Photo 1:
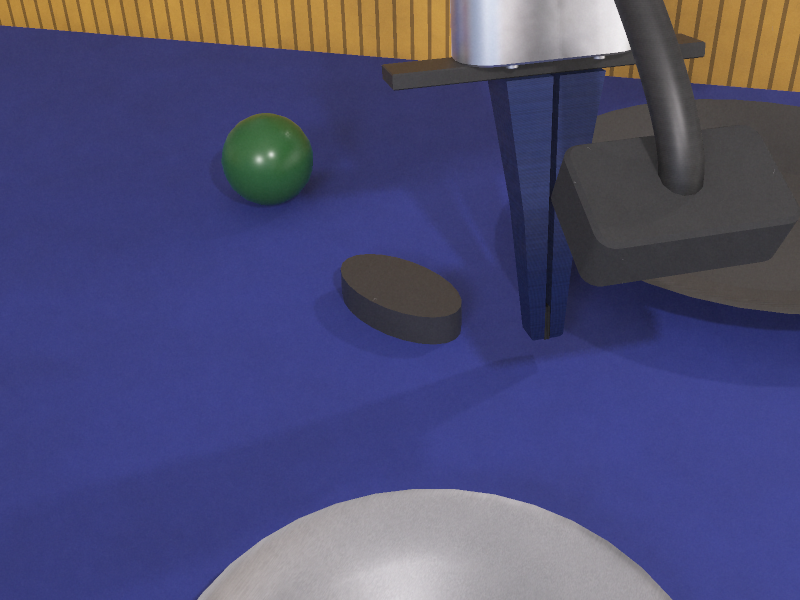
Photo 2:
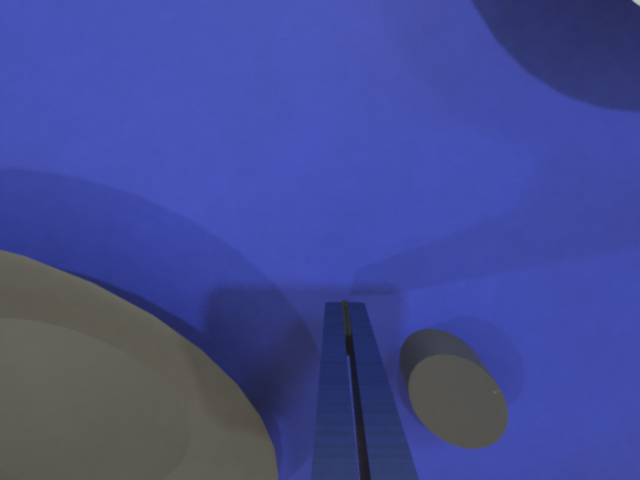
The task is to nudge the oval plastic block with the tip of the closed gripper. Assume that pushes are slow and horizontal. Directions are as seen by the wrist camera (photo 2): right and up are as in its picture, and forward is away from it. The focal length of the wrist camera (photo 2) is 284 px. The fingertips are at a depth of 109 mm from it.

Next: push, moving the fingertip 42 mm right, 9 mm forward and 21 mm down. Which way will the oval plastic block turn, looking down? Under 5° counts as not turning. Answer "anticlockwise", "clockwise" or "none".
clockwise

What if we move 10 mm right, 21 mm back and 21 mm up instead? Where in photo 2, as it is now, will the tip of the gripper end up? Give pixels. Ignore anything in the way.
(380, 259)
